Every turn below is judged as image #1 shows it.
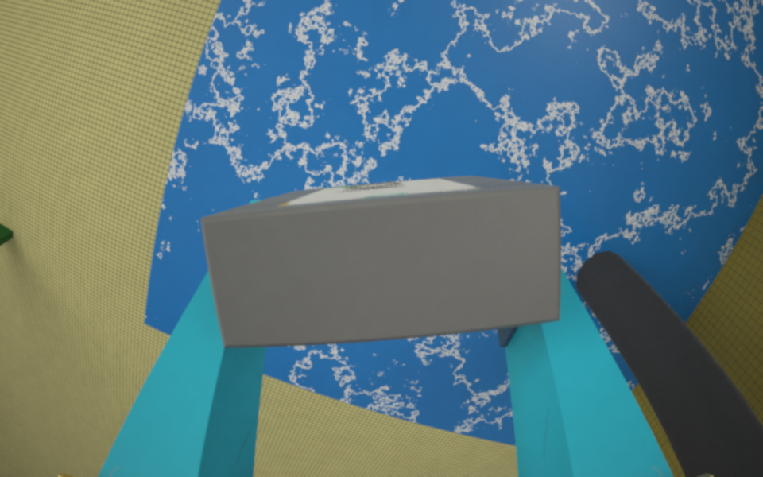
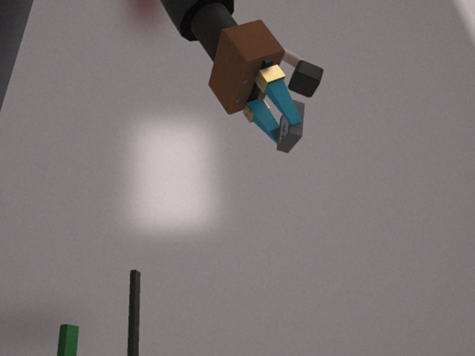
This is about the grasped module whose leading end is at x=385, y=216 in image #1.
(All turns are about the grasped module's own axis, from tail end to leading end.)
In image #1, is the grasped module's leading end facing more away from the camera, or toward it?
Away
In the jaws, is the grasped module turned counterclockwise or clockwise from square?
Counterclockwise
